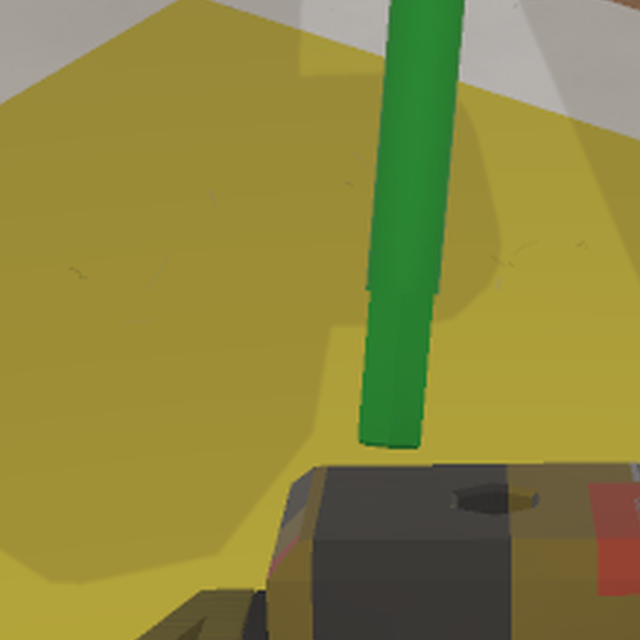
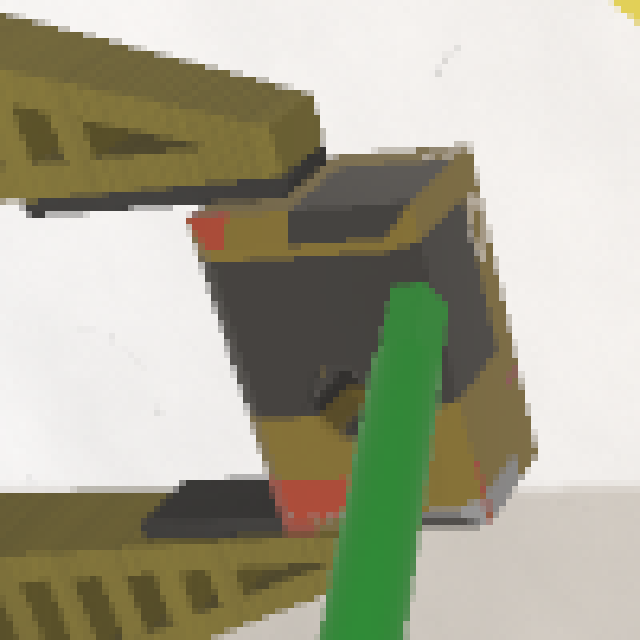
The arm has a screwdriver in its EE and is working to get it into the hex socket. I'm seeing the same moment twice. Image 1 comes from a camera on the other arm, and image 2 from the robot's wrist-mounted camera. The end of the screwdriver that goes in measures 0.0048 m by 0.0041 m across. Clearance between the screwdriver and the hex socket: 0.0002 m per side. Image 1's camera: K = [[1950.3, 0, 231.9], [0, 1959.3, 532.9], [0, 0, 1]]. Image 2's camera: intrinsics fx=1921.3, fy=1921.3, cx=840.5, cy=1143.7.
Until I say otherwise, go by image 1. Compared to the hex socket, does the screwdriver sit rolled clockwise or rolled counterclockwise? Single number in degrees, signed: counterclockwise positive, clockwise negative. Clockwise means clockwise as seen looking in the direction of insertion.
0

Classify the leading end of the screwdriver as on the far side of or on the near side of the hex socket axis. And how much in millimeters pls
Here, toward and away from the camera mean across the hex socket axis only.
far side, 8.4 mm

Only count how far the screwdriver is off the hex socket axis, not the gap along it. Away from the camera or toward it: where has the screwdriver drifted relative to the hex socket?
Away from it

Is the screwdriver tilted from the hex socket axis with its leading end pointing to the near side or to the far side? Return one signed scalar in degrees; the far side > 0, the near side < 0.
-13

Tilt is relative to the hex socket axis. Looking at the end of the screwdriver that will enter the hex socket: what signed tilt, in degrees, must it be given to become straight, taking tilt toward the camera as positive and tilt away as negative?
-13°

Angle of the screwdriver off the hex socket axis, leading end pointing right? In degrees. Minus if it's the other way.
-6

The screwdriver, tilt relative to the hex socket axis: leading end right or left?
left
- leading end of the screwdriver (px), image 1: (388, 446)
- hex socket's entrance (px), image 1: (494, 498)
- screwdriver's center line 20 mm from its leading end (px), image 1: (415, 136)
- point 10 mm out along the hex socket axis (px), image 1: (494, 340)
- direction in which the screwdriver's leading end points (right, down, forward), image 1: [-0.08, 0.99, 0.13]
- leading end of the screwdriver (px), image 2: (416, 310)
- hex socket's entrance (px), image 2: (342, 404)
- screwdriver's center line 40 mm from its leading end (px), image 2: (368, 604)
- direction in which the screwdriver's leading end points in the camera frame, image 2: [-0.08, -0.73, 0.68]
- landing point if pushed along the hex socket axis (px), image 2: (420, 306)
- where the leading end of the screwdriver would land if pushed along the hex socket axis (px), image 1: (389, 458)

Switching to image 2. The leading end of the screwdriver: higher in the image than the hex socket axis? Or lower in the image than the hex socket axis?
higher
